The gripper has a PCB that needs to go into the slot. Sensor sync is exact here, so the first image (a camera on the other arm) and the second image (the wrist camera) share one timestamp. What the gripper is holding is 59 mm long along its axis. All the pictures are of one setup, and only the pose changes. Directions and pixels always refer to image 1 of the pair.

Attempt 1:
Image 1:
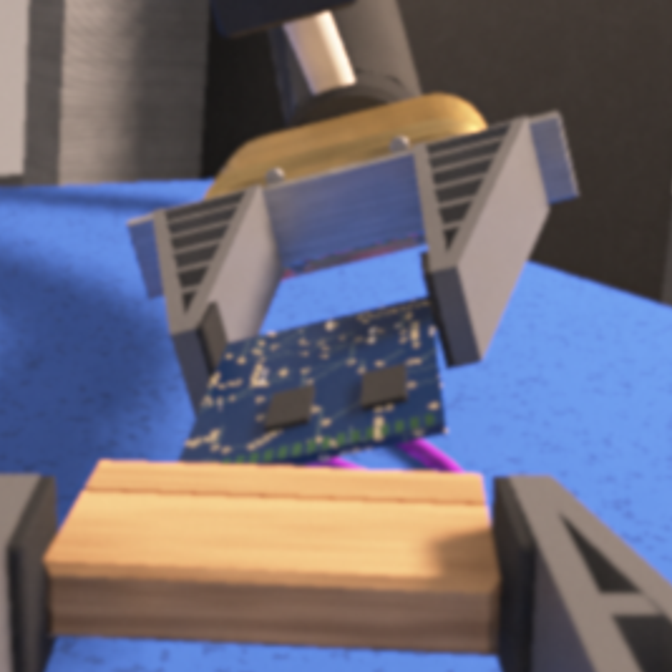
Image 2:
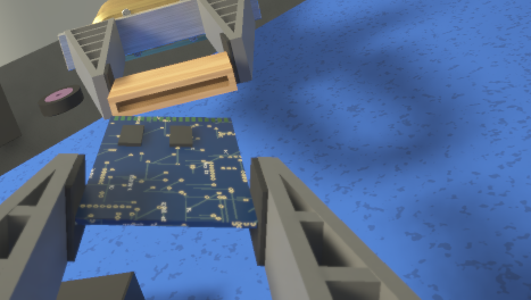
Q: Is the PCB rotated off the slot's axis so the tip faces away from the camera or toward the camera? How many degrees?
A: 0°
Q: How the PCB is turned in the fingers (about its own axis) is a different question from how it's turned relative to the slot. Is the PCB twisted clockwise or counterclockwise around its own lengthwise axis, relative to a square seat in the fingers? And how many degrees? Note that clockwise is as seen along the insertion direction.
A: 0°
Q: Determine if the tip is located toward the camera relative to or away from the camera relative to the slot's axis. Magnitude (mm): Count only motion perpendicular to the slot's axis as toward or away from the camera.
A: 2 mm away
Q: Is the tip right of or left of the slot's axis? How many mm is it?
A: 1 mm right

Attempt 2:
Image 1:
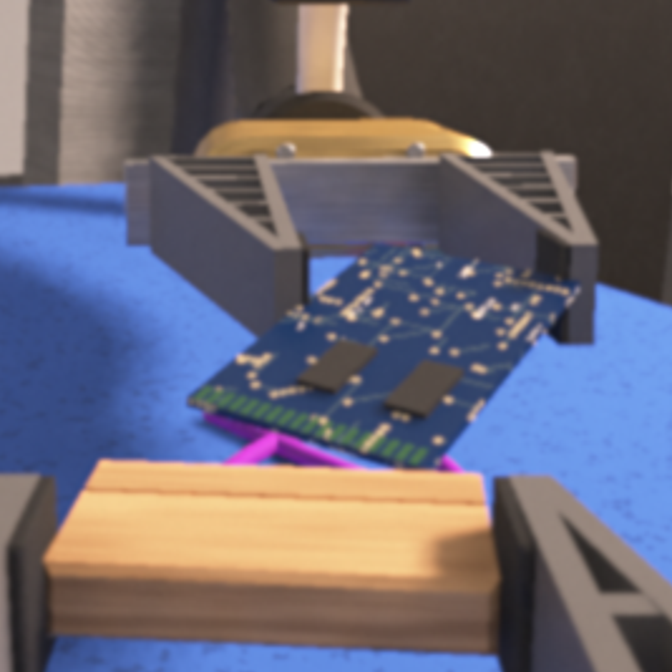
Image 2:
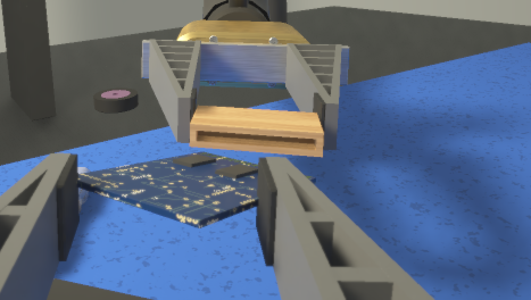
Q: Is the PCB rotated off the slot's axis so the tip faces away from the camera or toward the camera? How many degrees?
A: 17° away
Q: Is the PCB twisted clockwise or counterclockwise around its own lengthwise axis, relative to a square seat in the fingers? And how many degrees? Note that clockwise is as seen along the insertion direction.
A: 6° clockwise
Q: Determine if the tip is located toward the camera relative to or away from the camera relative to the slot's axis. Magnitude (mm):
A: 1 mm away
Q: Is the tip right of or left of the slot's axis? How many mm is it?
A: 0 mm

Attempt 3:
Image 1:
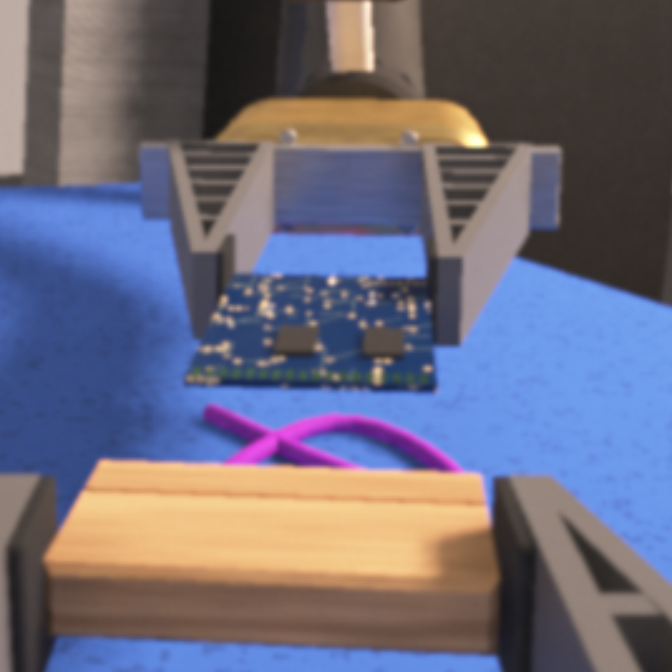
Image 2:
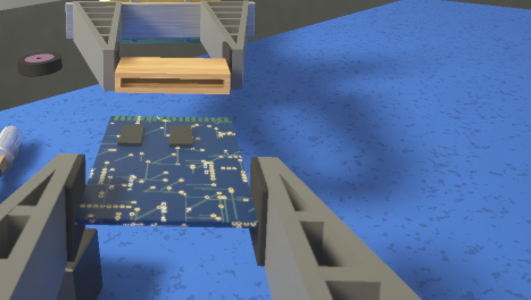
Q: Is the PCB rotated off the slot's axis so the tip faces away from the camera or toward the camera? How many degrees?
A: 0°
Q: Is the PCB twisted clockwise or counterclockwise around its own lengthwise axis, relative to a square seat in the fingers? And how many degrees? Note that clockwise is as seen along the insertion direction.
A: 0°
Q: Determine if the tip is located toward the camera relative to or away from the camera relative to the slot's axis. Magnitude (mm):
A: 0 mm
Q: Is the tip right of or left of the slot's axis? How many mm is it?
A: 0 mm

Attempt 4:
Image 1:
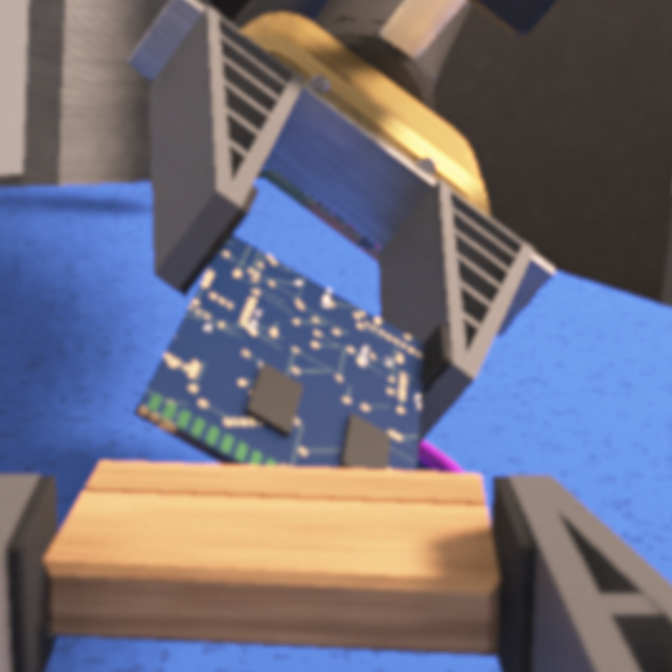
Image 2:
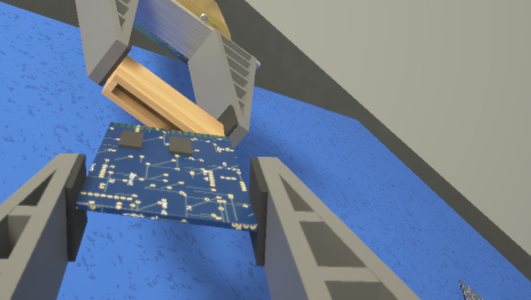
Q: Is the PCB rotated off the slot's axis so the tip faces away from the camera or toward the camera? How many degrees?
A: 8° away
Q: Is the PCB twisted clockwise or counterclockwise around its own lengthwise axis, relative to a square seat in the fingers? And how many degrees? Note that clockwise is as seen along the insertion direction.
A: 6° clockwise
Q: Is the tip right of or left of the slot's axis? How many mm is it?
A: 2 mm left
